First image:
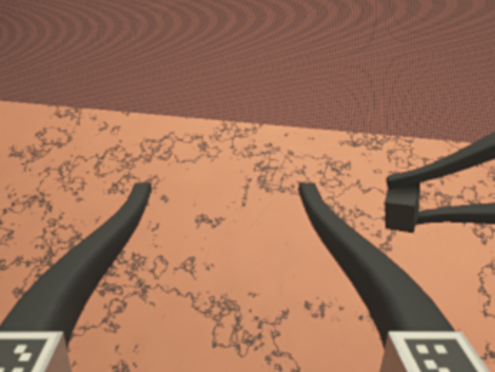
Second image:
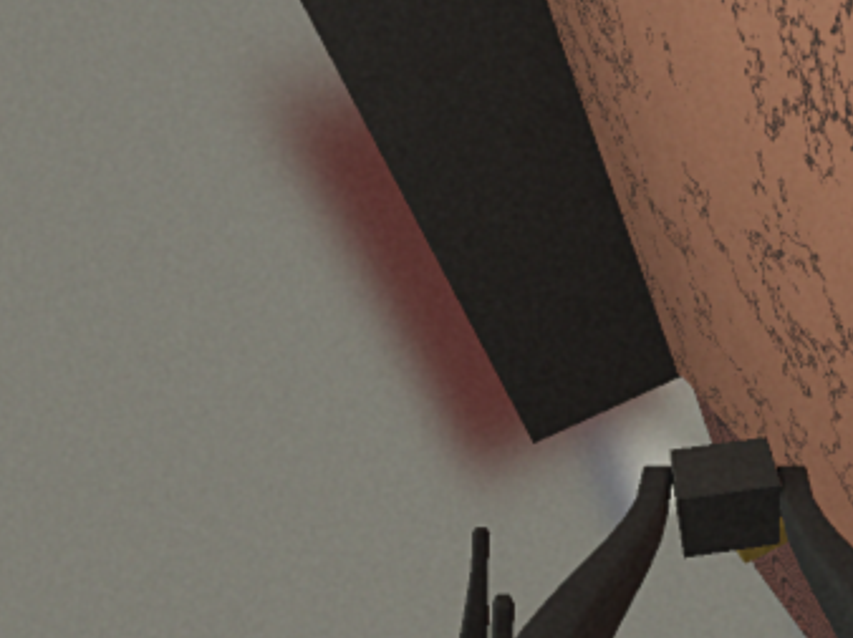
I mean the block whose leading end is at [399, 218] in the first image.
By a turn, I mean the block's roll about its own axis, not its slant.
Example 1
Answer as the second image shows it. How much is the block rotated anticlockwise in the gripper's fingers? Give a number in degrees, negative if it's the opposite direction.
10
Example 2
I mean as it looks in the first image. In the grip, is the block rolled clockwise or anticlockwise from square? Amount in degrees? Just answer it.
10° clockwise
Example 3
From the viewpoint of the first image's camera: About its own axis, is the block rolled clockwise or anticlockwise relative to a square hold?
clockwise
